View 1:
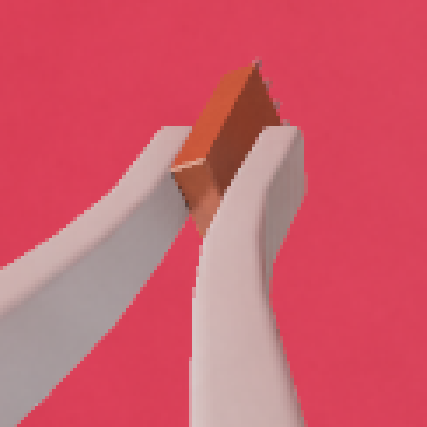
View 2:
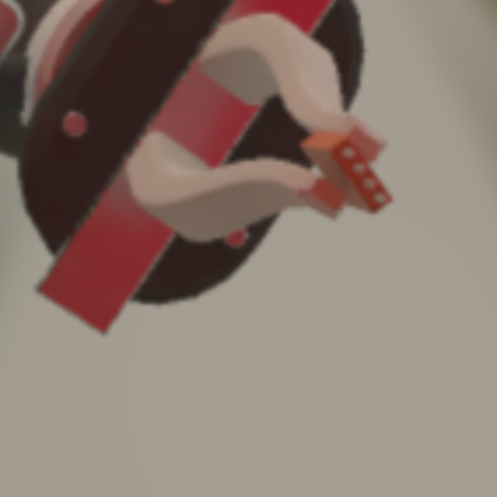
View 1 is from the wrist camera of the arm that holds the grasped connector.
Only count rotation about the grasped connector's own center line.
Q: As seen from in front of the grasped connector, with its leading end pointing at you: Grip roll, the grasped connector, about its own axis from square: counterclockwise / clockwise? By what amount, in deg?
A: Clockwise, 19 degrees

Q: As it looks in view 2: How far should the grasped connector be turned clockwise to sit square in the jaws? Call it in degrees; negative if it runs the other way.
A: -19

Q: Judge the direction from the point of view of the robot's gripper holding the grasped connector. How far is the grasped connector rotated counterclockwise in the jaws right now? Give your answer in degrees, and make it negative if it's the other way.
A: 19

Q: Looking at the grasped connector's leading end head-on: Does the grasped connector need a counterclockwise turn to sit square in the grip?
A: Yes

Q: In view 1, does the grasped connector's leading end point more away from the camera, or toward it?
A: Away
